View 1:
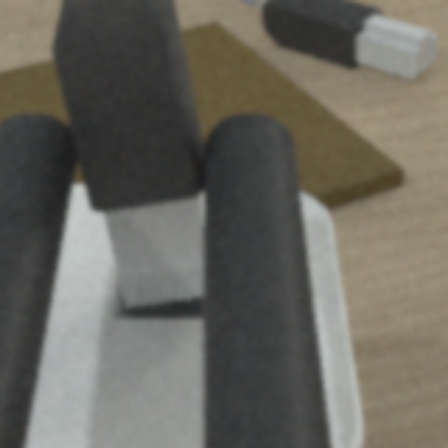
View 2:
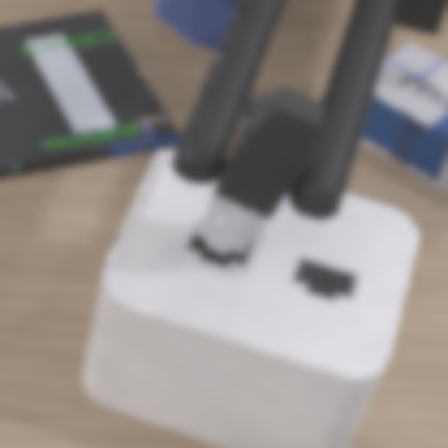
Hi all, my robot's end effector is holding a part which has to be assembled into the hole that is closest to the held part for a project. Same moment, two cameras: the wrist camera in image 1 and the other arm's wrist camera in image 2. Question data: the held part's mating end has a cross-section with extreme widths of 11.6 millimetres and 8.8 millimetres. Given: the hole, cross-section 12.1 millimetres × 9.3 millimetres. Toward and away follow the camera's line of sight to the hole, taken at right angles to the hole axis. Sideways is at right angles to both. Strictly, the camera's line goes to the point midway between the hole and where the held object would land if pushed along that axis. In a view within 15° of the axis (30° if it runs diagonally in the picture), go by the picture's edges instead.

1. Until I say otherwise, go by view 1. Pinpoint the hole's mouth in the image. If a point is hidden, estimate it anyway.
(169, 296)
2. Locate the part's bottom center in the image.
(173, 284)
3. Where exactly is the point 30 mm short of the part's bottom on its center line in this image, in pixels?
(125, 71)
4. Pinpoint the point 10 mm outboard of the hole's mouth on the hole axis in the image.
(168, 227)
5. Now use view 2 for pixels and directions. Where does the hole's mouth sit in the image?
(220, 245)
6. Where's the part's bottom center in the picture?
(221, 234)
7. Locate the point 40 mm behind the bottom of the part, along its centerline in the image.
(295, 113)
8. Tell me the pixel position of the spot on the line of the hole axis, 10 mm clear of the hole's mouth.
(229, 214)
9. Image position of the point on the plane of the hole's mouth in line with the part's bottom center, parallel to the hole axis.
(219, 242)
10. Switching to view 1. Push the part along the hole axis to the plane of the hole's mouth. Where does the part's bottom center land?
(173, 301)
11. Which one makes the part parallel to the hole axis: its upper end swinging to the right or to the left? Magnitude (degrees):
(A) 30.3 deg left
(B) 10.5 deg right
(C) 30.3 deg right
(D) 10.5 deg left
B
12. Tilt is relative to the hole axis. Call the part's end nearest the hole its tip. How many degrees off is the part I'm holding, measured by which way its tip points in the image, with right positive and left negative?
10.5°
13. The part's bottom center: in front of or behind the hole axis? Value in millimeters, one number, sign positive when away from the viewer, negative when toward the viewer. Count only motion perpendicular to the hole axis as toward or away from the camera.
-0.9
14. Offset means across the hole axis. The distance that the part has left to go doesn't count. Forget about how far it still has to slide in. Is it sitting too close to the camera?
Yes
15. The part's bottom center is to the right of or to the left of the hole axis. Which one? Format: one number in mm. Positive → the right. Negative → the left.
0.5
